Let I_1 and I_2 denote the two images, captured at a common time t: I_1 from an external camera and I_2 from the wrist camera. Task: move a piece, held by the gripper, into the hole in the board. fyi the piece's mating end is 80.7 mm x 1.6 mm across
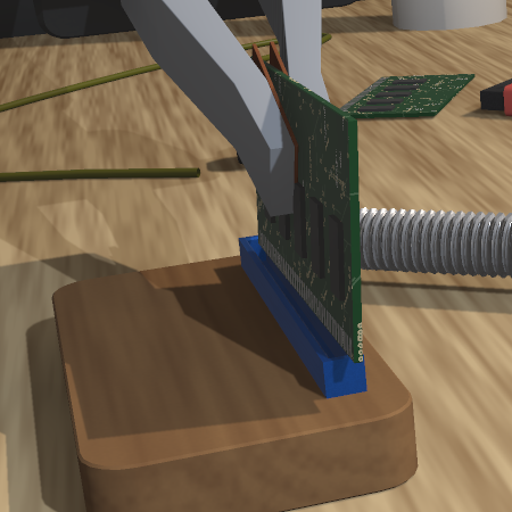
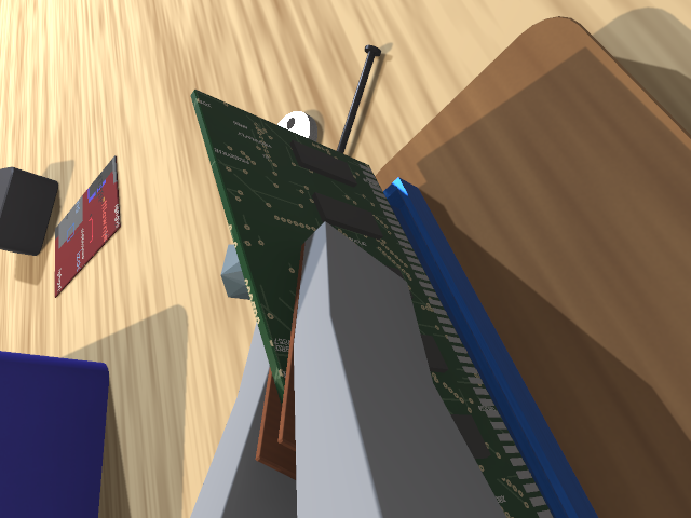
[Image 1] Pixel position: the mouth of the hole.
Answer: x=292, y=288

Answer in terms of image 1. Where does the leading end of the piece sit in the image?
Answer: x=303, y=295

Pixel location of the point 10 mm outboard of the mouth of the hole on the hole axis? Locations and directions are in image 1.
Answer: x=287, y=242

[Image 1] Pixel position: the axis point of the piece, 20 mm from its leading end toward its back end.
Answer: x=300, y=198

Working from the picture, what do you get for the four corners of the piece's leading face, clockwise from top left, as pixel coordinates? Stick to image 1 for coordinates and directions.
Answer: x=260, y=246, x=267, y=245, x=360, y=359, x=351, y=360

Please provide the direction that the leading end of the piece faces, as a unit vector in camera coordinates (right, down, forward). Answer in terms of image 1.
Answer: [0.01, 0.97, 0.26]

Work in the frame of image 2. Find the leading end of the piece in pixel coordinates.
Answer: x=445, y=317

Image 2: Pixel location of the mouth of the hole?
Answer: x=474, y=364

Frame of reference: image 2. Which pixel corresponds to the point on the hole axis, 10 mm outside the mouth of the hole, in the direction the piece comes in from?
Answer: x=441, y=358

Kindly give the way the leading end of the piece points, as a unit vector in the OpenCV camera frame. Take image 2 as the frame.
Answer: [0.72, 0.19, 0.67]

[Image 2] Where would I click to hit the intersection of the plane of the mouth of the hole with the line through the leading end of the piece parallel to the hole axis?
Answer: x=449, y=318

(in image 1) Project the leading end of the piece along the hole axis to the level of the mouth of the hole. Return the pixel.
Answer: x=304, y=302

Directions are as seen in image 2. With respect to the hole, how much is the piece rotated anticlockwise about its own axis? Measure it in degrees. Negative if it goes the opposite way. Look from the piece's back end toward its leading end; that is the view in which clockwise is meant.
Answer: 1

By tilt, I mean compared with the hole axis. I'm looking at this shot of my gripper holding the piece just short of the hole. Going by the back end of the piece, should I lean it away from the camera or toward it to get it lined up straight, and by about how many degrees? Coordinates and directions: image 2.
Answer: Toward the camera, 3°

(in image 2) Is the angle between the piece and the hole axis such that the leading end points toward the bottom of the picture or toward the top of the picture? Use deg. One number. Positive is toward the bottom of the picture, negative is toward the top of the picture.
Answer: -3

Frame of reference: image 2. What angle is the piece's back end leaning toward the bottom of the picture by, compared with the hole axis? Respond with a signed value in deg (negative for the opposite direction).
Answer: 3

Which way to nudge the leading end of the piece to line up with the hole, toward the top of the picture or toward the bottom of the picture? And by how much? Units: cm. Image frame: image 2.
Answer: 0.7 cm down

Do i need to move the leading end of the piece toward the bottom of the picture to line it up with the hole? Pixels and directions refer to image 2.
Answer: yes

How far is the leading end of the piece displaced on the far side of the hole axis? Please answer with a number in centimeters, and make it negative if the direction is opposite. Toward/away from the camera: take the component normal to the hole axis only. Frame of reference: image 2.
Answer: 0.7

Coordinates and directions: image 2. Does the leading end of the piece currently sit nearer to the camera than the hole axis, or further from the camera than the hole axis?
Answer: further

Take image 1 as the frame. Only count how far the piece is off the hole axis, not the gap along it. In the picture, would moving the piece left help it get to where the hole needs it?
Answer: Yes

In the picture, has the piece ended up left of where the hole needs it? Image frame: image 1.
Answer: No
